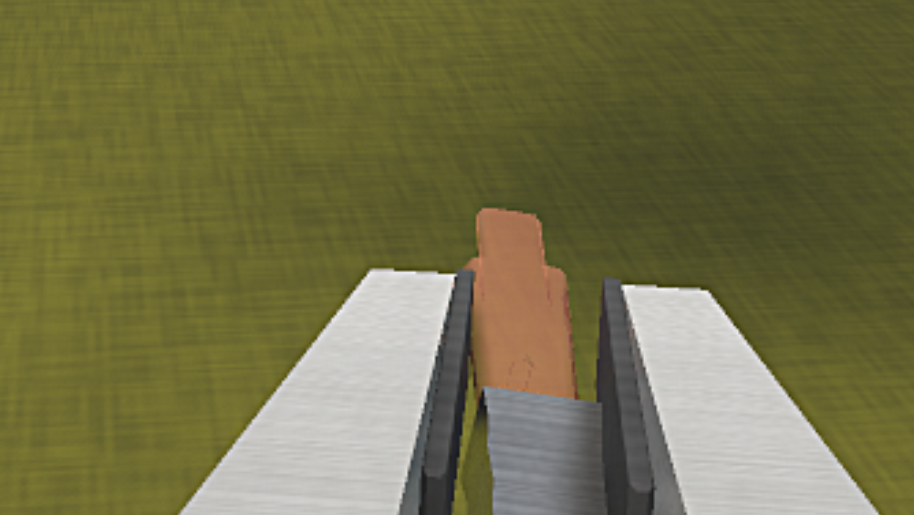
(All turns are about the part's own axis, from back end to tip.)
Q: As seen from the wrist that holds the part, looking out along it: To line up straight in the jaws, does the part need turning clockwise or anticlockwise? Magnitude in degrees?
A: 9° anticlockwise
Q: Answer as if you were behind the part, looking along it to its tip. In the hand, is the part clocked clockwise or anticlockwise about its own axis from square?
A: clockwise
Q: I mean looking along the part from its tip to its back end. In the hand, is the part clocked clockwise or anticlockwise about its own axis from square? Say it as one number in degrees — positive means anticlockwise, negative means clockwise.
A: 9
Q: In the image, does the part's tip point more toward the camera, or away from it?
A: away
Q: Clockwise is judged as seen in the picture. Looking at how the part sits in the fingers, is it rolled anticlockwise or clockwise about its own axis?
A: clockwise
